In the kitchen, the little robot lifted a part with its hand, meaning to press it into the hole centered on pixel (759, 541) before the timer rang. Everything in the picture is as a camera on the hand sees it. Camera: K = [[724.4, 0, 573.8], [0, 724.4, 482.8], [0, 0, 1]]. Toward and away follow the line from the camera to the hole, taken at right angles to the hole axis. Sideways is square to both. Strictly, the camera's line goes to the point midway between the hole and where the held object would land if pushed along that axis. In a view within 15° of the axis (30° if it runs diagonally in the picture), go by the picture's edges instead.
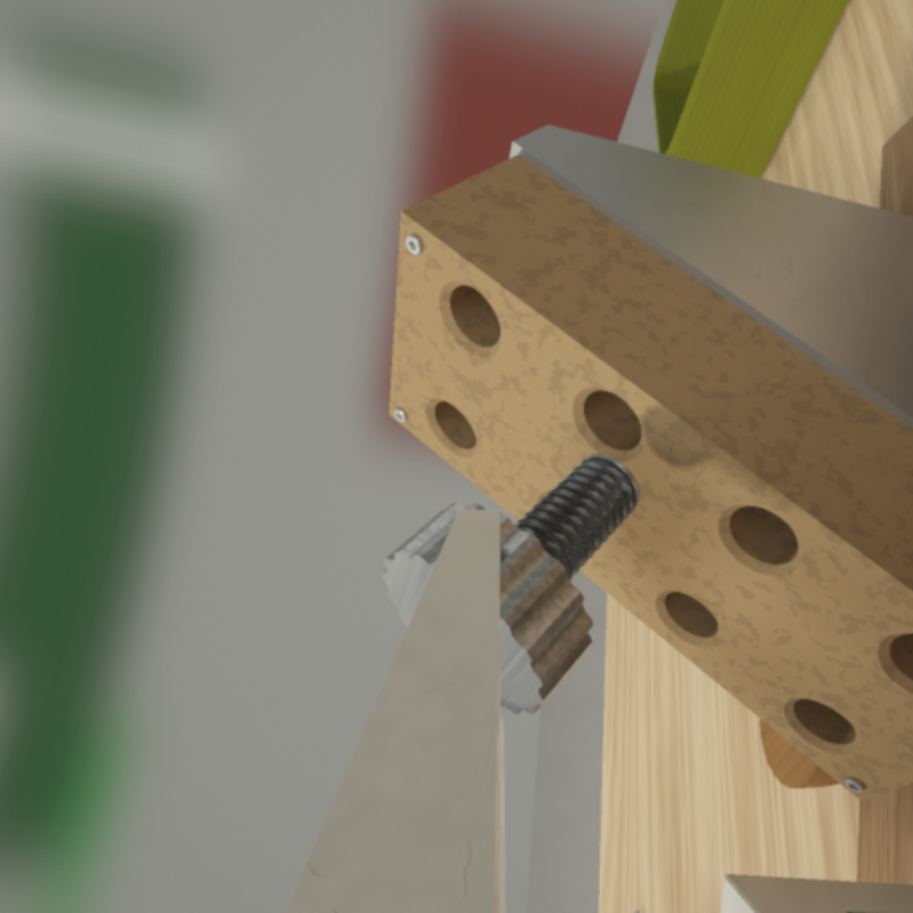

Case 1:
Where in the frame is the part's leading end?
(611, 481)
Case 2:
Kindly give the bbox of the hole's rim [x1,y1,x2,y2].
[725, 511, 794, 570]
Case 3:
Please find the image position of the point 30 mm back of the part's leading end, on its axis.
(525, 569)
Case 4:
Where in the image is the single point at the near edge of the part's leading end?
(622, 463)
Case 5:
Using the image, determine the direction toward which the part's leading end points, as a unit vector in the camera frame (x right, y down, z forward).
[0.59, -0.57, 0.57]
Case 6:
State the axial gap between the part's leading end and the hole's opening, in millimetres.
13.5 mm
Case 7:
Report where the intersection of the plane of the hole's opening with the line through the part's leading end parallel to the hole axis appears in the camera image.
(644, 448)
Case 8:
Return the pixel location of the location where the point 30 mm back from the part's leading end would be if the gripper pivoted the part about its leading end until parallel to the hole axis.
(525, 569)
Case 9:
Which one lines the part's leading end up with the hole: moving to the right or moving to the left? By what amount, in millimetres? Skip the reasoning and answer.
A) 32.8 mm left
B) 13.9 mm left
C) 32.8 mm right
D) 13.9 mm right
C
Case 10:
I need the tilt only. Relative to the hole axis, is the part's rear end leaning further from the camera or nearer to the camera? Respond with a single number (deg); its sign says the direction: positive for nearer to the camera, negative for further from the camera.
0
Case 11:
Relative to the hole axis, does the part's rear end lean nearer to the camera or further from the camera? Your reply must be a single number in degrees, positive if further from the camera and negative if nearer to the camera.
0
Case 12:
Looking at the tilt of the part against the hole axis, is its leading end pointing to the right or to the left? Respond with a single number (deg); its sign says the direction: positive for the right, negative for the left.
0
